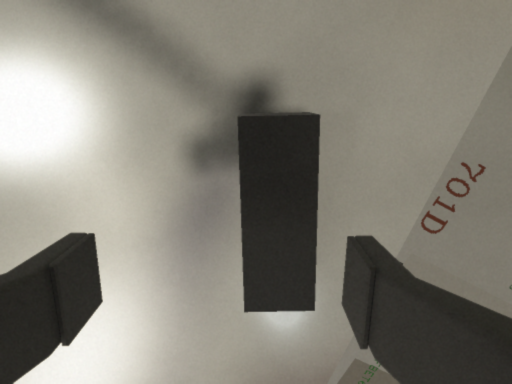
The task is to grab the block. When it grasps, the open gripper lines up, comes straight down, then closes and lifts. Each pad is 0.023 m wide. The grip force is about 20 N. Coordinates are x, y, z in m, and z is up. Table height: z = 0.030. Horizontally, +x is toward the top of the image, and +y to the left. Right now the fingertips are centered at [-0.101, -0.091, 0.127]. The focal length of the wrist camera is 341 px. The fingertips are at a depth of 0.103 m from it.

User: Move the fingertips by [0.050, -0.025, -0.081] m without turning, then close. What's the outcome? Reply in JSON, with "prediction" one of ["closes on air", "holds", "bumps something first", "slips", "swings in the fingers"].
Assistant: {"prediction": "holds"}
